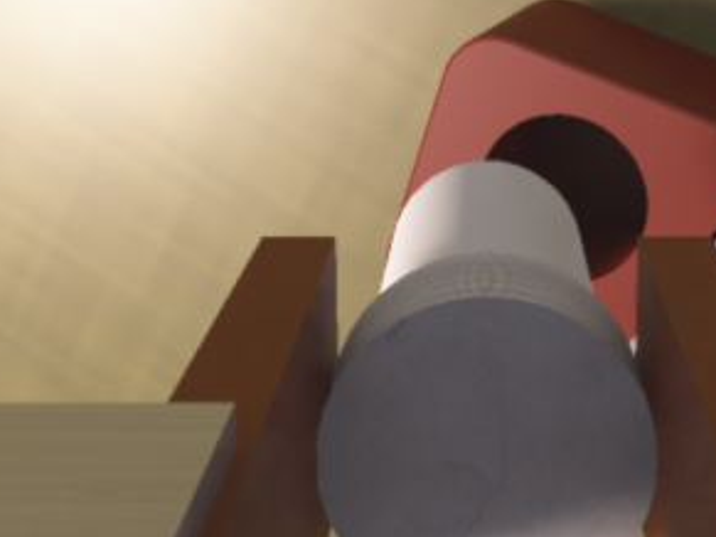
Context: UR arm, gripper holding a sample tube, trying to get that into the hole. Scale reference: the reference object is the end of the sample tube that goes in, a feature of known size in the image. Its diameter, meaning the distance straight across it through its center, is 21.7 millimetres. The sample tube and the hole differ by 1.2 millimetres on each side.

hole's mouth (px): [561, 200]
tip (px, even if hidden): [486, 251]
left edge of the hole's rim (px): [477, 192]
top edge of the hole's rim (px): [562, 114]
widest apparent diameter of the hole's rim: 177 px
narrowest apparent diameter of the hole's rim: 162 px
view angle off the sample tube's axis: 14°
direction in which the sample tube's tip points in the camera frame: [0.00, -0.21, 0.98]
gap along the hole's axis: 36.6 mm
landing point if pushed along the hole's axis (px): [571, 169]
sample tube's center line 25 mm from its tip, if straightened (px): [410, 326]
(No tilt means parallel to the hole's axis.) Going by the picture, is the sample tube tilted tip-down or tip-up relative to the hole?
tip-down
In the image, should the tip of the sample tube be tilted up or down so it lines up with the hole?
up
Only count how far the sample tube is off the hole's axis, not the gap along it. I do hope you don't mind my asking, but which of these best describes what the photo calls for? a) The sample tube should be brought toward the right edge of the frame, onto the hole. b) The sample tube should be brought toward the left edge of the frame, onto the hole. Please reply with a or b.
b
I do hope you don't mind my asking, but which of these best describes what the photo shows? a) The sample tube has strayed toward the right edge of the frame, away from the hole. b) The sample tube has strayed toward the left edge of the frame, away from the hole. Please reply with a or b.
a
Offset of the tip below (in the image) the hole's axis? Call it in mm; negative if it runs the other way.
-4.5
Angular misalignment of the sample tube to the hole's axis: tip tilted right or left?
left
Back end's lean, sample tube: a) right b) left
a
